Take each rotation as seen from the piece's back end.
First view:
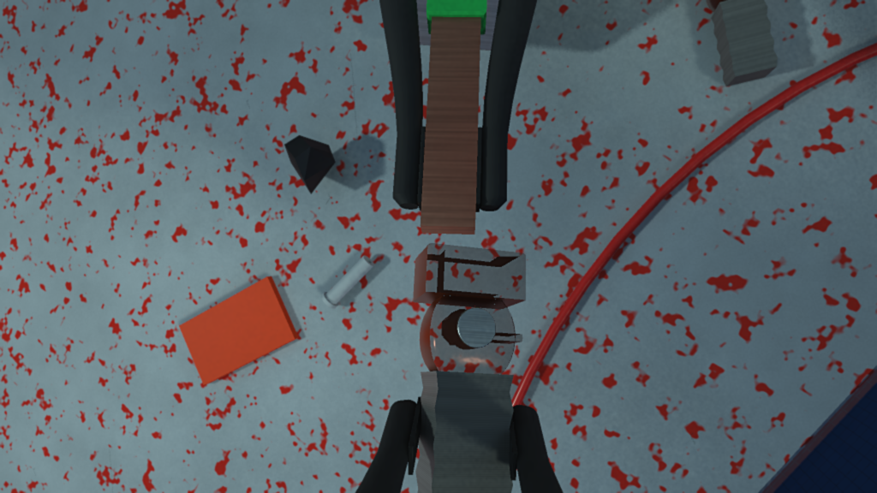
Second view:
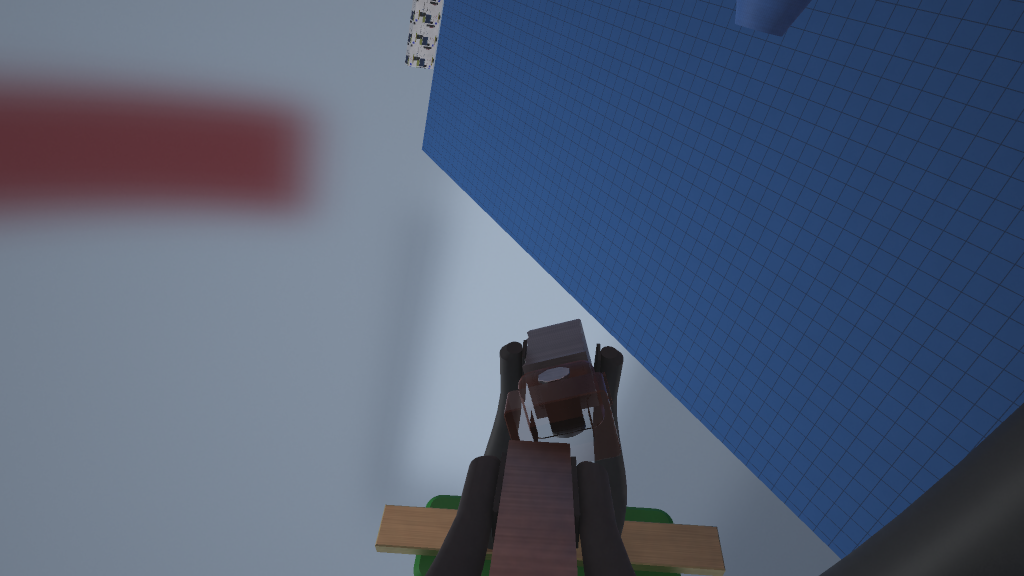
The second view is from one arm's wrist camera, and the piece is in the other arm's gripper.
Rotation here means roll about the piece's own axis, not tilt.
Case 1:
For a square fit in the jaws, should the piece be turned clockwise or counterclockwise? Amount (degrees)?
17° counterclockwise
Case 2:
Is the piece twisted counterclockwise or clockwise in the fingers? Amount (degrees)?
17° clockwise
